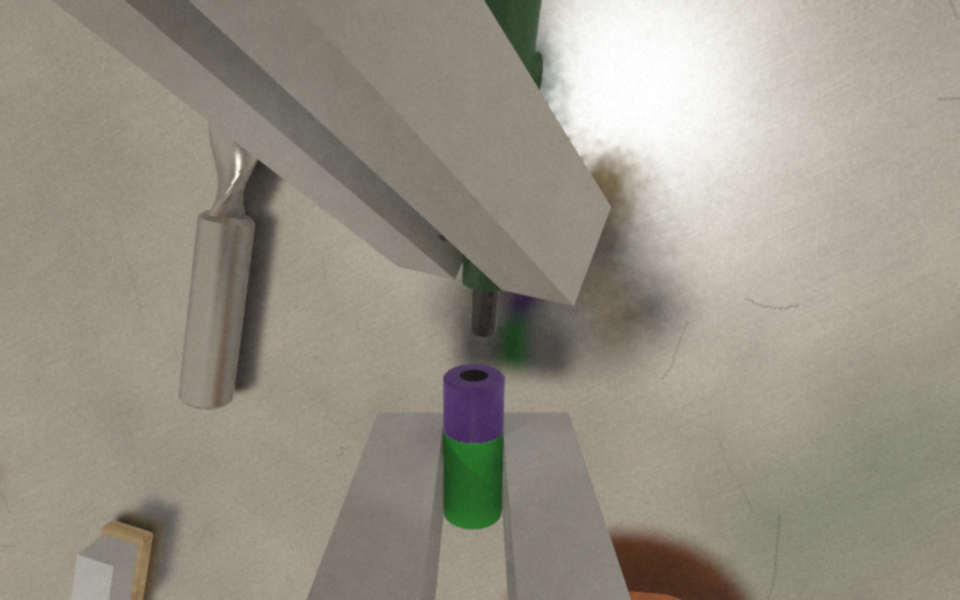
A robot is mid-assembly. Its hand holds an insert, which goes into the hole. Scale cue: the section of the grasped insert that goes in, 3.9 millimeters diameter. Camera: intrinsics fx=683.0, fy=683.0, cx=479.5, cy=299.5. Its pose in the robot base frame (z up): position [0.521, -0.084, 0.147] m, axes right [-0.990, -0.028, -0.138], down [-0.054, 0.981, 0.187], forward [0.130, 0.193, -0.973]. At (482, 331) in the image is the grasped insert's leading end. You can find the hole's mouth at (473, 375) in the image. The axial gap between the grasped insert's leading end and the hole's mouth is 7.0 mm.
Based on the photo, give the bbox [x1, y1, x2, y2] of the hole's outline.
[459, 369, 488, 381]
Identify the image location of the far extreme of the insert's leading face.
(482, 325)
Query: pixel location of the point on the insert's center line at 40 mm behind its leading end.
(502, 43)
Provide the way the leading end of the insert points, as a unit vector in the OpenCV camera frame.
[-0.06, 0.91, 0.41]
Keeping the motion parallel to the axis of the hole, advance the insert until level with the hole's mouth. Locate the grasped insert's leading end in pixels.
(482, 374)
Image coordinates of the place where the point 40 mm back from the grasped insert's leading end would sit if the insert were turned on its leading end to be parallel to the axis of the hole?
(486, 42)
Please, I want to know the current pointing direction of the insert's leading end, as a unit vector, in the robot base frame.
[0.06, 0.97, -0.22]
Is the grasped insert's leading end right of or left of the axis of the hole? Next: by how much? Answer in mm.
right, 1.2 mm
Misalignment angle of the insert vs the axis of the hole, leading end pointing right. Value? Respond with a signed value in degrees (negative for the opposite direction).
-2.7
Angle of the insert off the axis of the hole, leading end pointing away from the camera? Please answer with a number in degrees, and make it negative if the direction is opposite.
6.0
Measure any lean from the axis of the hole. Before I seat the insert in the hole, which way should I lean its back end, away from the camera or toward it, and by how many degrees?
Away from the camera, by 6.0 degrees.
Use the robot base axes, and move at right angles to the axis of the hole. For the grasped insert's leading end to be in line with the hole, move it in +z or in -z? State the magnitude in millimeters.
+z, 0.4 mm
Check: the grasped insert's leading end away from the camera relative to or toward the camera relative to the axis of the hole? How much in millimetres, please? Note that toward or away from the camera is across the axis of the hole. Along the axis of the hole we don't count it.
away, 0.3 mm
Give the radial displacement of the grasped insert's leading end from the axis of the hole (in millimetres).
1.3 mm
